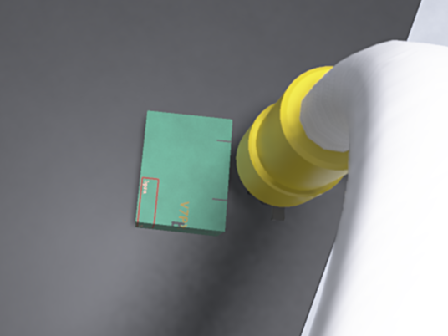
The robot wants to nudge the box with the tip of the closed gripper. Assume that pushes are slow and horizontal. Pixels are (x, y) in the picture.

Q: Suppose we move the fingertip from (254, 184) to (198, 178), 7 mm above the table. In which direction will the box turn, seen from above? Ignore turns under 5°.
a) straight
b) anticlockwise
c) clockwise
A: a
